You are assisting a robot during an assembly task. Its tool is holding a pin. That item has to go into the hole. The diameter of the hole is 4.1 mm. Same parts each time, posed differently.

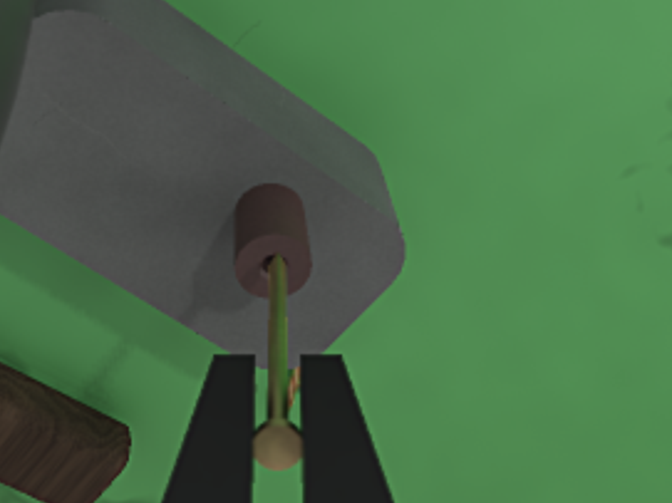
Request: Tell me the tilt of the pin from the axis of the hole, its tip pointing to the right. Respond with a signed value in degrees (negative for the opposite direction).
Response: 3
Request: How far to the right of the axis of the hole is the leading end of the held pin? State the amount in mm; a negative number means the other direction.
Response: 0.9
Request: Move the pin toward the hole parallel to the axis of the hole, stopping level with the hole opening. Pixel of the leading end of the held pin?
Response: (276, 241)
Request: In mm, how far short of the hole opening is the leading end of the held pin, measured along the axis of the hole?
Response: 2.6 mm

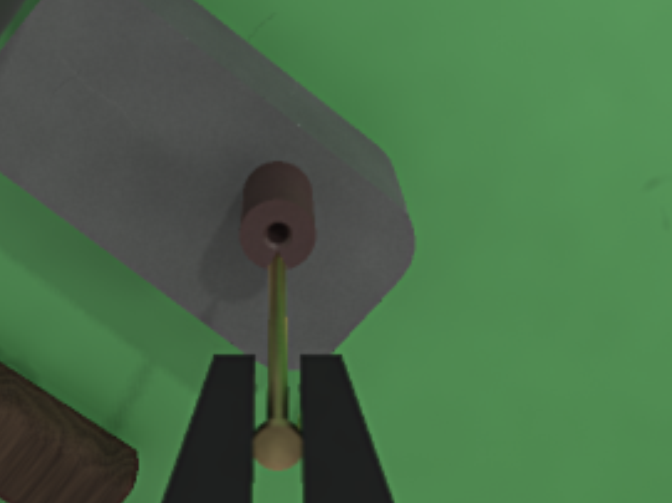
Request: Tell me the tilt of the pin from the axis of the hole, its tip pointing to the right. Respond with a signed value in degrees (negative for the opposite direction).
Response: 0
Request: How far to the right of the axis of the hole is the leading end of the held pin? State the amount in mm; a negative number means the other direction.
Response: 0.0
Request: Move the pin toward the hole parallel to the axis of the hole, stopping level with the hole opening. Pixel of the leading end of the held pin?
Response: (277, 235)
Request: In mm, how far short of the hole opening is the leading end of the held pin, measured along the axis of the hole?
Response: 5.1 mm

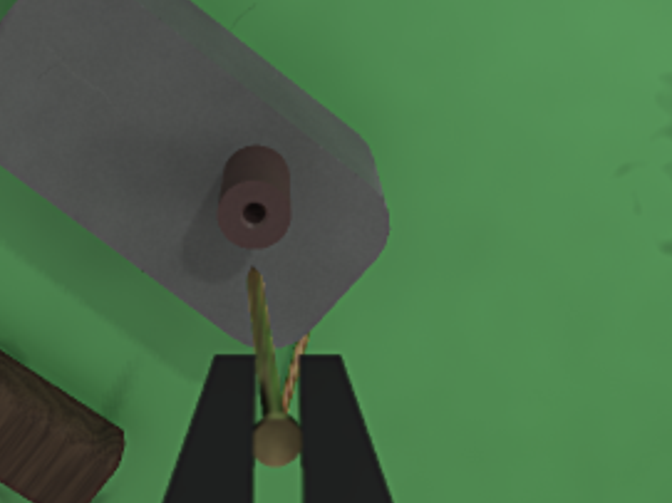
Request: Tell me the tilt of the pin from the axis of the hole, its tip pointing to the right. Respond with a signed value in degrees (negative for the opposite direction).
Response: -6
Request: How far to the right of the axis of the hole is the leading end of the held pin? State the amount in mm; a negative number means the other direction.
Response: 0.2
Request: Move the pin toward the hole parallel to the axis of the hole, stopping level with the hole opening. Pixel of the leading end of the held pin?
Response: (254, 231)
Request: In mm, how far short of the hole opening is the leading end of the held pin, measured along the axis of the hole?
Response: 10.6 mm

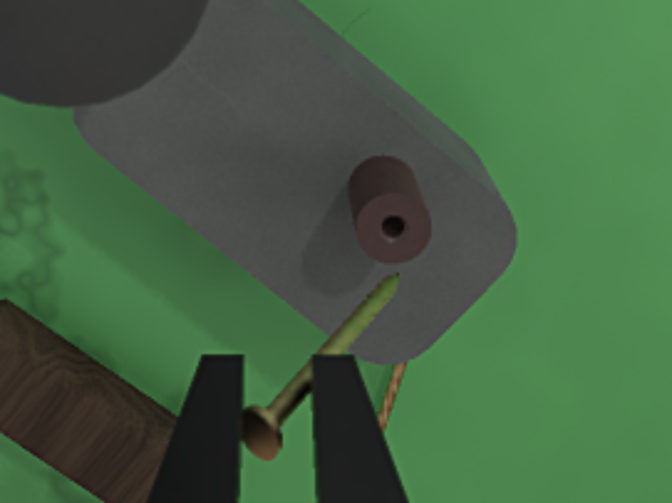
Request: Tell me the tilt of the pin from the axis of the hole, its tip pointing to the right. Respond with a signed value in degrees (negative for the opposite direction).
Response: 33
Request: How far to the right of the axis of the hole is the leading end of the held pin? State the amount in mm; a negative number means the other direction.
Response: -1.0
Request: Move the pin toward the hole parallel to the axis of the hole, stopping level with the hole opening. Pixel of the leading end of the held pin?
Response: (389, 235)
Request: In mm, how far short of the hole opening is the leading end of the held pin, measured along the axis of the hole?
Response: 10.9 mm

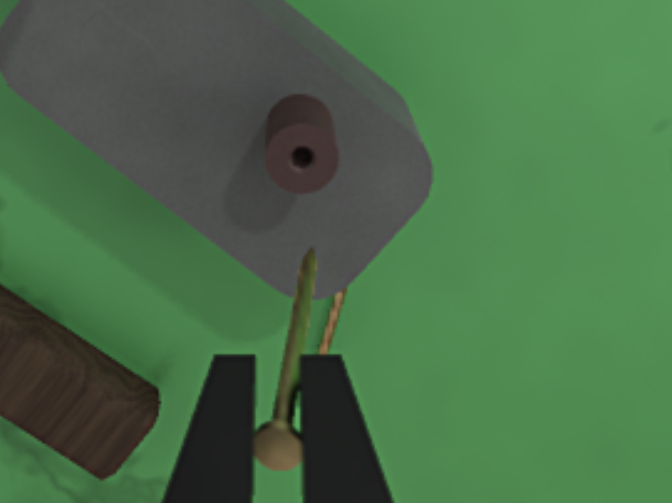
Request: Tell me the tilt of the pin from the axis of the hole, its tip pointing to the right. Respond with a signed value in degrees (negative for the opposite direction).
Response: 9
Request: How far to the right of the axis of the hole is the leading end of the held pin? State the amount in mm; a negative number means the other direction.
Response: 0.6
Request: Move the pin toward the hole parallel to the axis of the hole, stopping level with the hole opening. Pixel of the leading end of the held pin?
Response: (309, 210)
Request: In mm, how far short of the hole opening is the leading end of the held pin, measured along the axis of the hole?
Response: 11.8 mm
